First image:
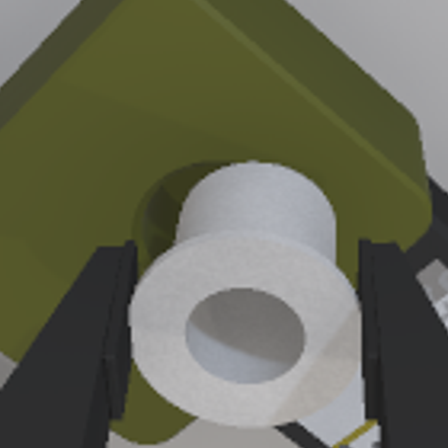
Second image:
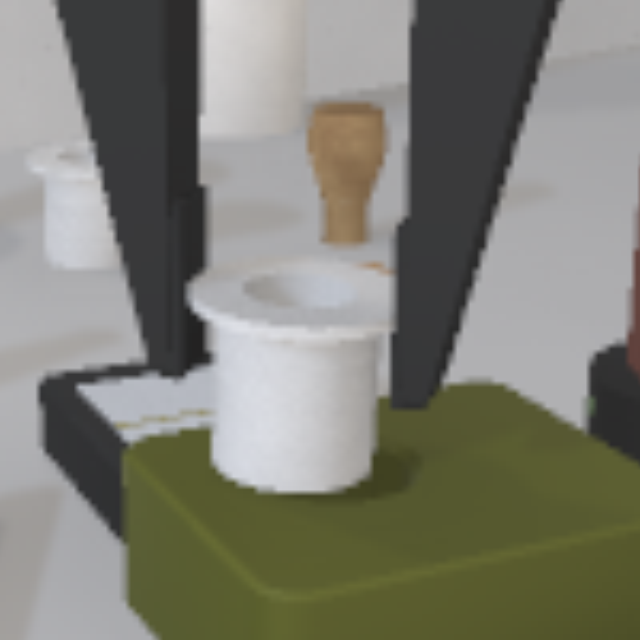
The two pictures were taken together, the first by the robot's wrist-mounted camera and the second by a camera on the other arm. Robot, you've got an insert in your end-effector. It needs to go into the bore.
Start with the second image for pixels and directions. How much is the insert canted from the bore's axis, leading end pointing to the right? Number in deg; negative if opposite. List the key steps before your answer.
Leading end at x=291, y=458
20 mm back along its center line: x=298, y=337
If it were straight, that would be at x=293, y=336
The difference has a component of 5.2 px to the right
At about 6.63 px/mm, that's 5.2 / 6.63 = 0.8 mm
Its back end leans asin(0.8 / 20) = 2° that way, so its leading end points to the left
Answer: -2

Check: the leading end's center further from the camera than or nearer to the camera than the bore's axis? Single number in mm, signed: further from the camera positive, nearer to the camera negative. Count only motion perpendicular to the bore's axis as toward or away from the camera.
0.2

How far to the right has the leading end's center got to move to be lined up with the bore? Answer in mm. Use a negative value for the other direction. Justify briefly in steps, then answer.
Leading end at x=291, y=458, bore at x=332, y=464
Gap along the axis ≈ 0.7 mm
Pushed straight in, it lands at x=291, y=462
Its miss has a component of 40.8 px to the left
Scale that way ≈ 6.47 px/mm
Offset = 40.8 / 6.47 = 6.3 mm
Answer: 6.3
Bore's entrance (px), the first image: x=219, y=237
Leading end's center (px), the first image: x=257, y=230
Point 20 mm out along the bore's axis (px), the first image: x=213, y=312
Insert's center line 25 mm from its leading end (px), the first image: x=246, y=326
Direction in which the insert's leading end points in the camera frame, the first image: [0.10, -0.56, 0.82]
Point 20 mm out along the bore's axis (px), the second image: x=334, y=342
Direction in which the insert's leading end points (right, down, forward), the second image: [-0.03, 0.94, 0.34]
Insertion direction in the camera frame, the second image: [0.00, 0.95, 0.33]
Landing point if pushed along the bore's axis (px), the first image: x=257, y=228

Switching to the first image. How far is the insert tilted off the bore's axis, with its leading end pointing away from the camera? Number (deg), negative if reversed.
0
